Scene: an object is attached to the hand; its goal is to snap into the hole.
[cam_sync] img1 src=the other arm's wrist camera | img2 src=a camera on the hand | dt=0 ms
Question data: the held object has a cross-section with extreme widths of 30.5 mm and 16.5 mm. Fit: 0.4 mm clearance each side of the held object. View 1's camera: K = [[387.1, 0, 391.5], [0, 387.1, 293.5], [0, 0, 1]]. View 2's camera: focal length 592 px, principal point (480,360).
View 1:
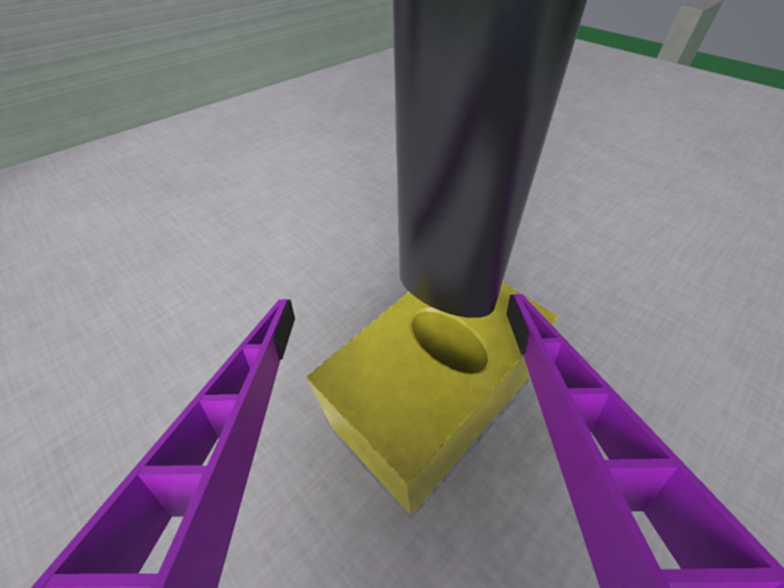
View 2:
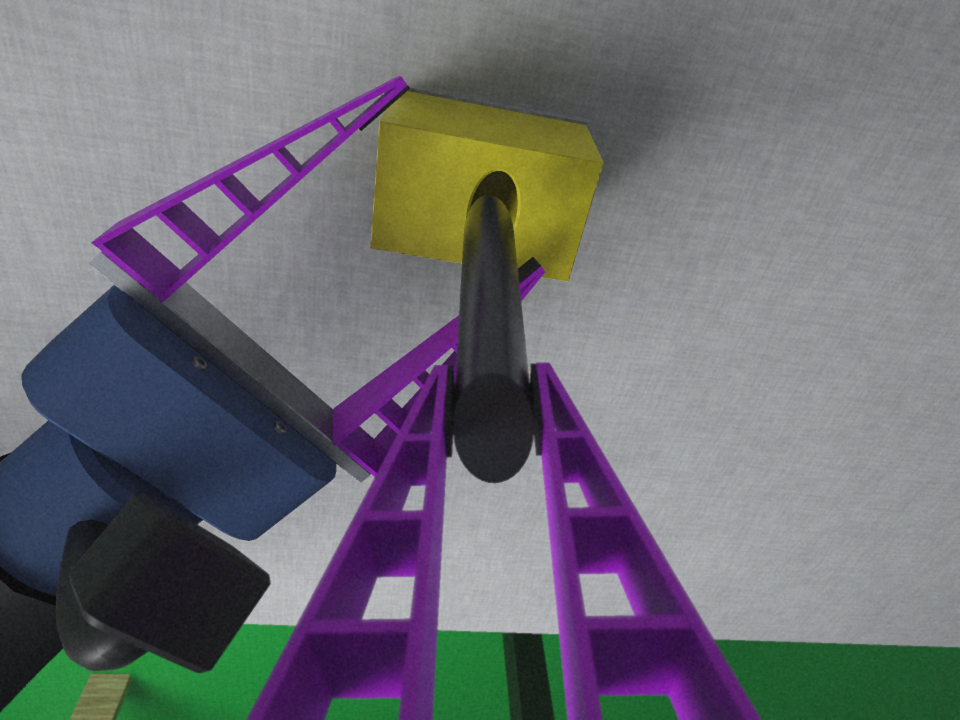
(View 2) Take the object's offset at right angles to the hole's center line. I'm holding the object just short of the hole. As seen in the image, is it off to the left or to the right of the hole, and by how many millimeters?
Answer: To the left, 1.1 mm
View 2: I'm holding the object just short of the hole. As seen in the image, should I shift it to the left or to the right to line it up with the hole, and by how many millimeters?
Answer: To the right, 1.1 mm
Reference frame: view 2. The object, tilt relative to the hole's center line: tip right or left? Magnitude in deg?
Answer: left, 1.4 deg
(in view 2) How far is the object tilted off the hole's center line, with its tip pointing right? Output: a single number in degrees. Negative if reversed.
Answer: -1.4
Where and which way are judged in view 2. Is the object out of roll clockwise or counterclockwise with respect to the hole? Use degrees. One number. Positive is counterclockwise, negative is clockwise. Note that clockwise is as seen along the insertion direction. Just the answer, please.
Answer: 11.6
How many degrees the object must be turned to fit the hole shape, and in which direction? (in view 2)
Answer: 11.6° clockwise
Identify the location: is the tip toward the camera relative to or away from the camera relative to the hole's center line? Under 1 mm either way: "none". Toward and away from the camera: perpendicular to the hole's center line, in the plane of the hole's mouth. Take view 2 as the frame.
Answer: toward
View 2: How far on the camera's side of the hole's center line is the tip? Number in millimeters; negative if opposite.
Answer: 2.1
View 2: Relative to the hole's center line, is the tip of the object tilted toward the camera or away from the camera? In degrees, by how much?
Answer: toward, 1.0 deg
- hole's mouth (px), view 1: (448,339)
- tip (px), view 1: (445,287)
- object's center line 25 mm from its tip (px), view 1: (453,222)
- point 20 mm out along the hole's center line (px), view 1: (452,305)
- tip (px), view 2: (489,240)
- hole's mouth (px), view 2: (493,213)
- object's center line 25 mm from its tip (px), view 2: (489,277)
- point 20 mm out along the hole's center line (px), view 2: (492,236)
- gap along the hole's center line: 28.2 mm
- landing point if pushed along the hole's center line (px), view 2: (490,208)
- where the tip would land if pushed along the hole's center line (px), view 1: (441,338)
